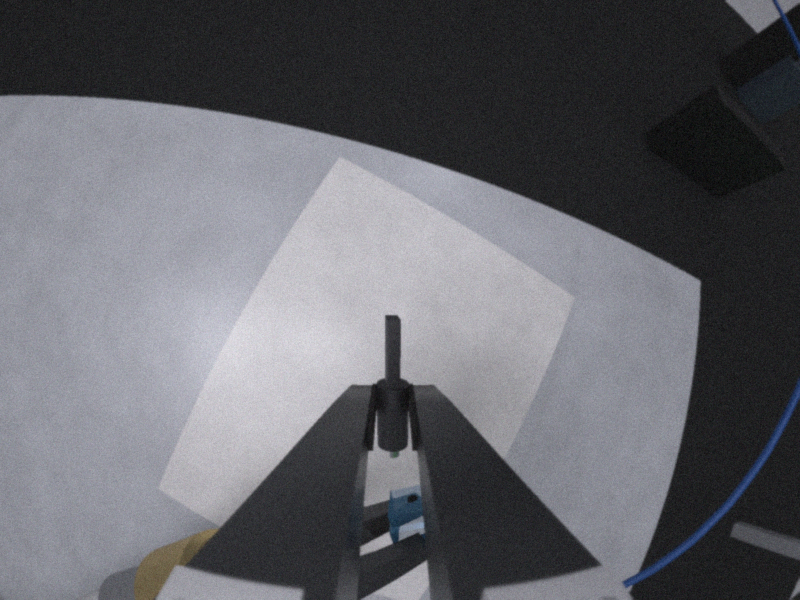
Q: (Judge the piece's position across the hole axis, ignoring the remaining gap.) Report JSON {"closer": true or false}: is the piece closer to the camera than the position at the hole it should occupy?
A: {"closer": true}
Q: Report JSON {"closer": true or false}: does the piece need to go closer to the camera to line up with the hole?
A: {"closer": false}
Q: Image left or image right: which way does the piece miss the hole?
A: Image left
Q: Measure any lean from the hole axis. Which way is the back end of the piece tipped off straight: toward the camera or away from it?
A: The back end is tipped toward the camera.
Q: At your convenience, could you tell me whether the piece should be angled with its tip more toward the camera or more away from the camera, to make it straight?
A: Toward
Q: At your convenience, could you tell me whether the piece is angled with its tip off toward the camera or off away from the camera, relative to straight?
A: Away
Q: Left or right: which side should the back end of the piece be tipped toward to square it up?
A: Left
